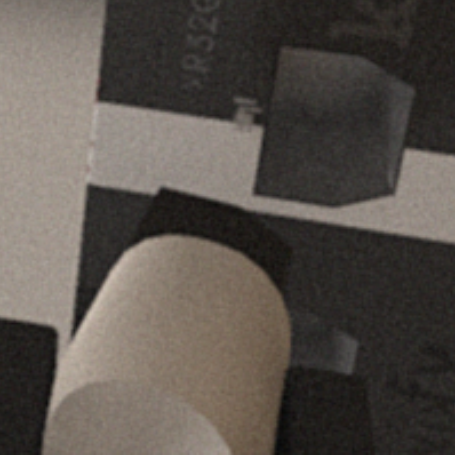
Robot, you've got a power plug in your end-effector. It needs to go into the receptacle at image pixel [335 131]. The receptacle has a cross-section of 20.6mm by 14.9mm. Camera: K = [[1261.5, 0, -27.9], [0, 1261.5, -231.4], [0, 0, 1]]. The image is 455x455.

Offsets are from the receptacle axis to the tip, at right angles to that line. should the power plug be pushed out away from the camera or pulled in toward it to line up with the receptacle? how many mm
pulled in toward the camera, 7.6 mm

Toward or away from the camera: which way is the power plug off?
Away from the camera

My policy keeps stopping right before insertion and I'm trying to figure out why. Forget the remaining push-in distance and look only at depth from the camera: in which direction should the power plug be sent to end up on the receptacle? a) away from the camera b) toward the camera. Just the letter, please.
b

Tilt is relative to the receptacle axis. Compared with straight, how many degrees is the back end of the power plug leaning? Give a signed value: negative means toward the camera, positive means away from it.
-18.2°

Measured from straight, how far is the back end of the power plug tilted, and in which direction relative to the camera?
18.2°, toward the camera

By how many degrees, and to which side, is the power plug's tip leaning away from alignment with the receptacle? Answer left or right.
8.3 degrees, right

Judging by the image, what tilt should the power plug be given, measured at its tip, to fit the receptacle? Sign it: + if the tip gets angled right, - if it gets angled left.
-8.3°

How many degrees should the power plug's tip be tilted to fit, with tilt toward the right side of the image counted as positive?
-8.3°

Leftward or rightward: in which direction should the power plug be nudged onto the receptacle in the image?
Rightward

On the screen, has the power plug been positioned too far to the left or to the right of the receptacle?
It has been positioned too far to the left.

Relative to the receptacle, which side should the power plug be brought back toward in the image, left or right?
Right
